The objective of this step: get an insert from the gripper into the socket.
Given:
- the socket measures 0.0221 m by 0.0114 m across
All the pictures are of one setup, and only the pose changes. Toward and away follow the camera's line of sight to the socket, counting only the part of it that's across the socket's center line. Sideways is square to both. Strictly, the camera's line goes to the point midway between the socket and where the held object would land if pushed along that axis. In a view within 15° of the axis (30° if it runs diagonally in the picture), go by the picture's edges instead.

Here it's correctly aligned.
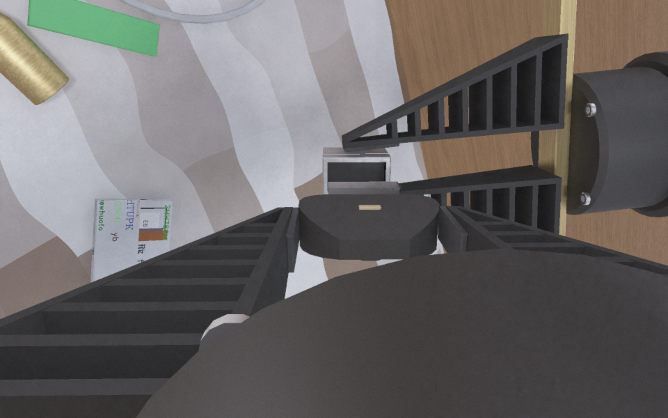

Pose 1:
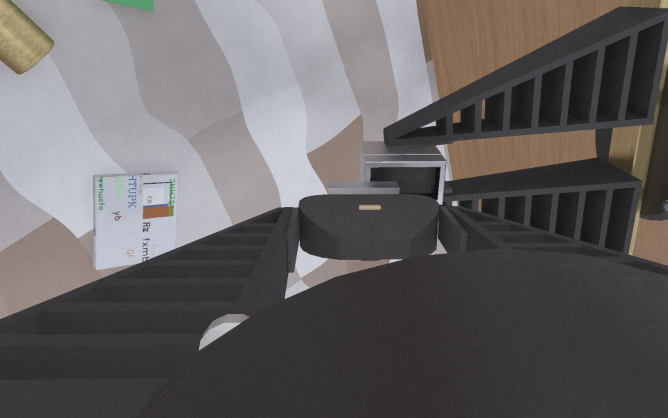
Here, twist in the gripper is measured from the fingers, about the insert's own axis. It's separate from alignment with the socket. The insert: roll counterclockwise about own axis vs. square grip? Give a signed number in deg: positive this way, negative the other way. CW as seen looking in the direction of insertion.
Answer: 0.0
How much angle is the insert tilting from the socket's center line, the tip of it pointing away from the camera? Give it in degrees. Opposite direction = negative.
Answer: 7.1
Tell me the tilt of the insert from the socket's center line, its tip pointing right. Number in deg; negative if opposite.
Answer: -2.0
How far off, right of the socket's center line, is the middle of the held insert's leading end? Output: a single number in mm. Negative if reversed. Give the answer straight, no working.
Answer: -14.3

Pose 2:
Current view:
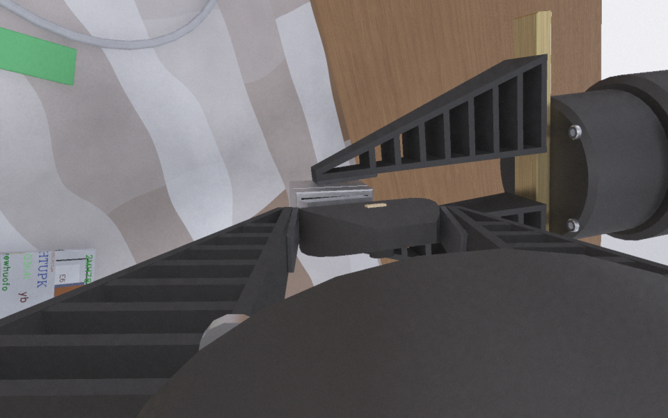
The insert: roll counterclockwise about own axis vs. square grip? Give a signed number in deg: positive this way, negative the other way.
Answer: 2.1
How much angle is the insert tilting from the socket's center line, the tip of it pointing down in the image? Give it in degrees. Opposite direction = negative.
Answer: 5.7
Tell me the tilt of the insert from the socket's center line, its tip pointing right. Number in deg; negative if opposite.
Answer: -13.5
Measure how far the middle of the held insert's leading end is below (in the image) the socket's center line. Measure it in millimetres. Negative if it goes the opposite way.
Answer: -1.0
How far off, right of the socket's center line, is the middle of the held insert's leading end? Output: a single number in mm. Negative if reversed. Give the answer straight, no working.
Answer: -2.7

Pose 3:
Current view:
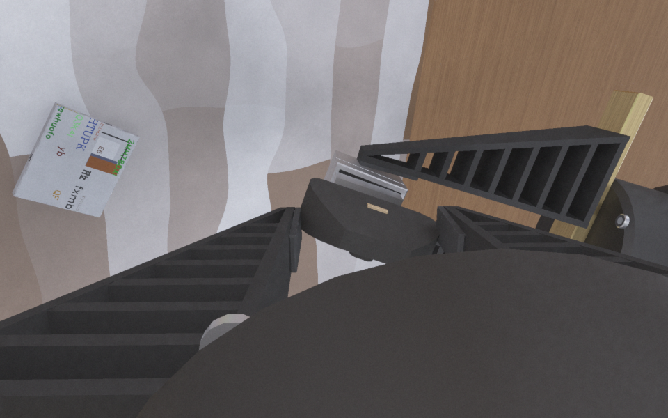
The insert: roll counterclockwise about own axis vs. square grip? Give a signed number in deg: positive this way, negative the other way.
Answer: -19.8
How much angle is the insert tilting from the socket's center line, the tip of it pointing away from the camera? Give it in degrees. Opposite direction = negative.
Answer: 0.0
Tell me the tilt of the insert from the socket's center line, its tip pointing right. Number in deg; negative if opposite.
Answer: 0.0
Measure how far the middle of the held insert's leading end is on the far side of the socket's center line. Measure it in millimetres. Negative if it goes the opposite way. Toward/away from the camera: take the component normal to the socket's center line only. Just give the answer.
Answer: -1.6
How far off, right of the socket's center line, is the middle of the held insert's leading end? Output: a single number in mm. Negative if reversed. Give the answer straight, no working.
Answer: -0.7

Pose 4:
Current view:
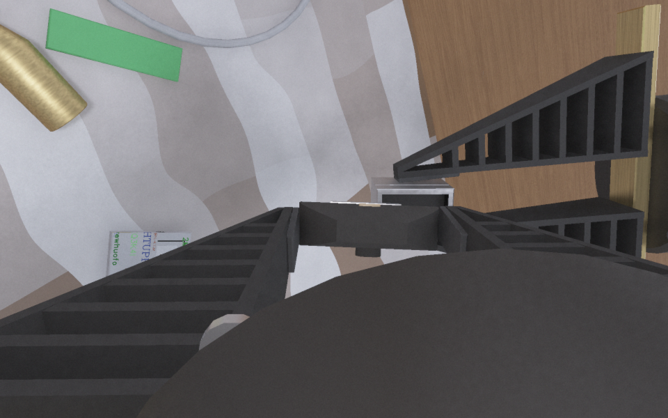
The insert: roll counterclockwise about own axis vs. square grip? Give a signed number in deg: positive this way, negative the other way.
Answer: -2.5
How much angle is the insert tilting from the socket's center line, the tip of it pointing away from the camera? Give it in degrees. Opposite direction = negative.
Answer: 10.1
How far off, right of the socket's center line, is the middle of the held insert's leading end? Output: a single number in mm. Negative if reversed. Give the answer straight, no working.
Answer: -16.1

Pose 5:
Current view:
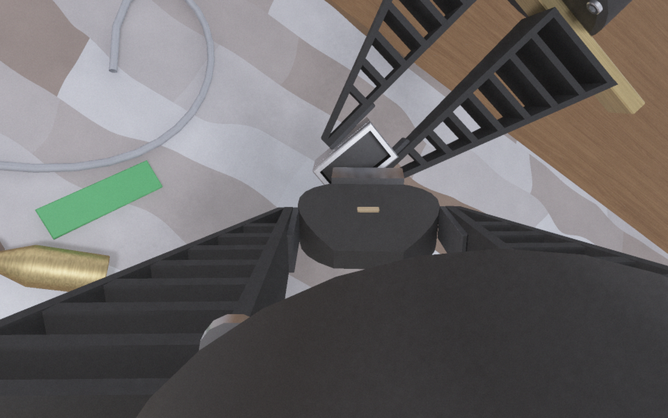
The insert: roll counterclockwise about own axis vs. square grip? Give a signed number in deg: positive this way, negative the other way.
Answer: 0.5
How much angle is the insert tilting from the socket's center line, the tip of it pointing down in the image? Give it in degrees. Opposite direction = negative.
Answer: -10.9
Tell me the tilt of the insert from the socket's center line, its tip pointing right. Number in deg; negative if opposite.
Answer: 2.9
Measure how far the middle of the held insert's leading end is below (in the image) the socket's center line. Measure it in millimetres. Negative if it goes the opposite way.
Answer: 3.7
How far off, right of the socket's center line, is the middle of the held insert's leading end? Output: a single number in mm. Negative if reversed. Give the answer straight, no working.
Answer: 3.4

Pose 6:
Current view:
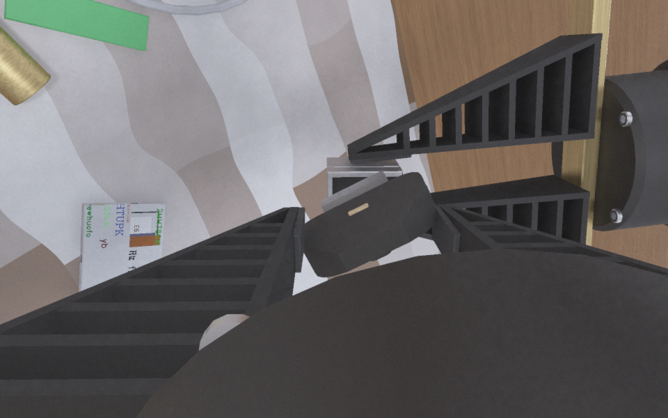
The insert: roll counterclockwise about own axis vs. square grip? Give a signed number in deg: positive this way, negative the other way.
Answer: 26.4
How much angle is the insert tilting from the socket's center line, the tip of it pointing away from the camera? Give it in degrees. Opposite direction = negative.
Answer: 2.5
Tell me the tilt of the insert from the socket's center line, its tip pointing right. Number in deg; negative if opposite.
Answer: -1.4
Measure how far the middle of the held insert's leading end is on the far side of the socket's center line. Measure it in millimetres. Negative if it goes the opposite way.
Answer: -1.5
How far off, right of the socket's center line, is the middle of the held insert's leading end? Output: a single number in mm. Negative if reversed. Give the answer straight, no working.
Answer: -2.5

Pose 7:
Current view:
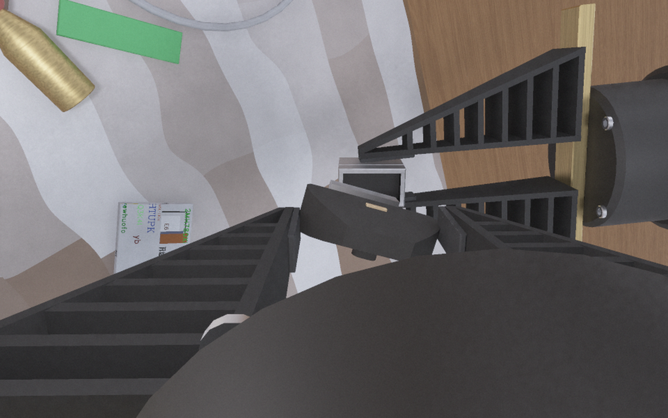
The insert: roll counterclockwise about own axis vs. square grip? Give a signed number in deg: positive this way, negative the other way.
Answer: -16.2
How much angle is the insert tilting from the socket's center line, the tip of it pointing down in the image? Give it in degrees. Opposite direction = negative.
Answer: 4.3
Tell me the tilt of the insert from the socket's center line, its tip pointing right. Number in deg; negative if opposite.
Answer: -4.8
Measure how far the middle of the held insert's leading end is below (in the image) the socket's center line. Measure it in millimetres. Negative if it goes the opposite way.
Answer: -2.4
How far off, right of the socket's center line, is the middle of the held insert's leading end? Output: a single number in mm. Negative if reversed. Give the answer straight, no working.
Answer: -5.8
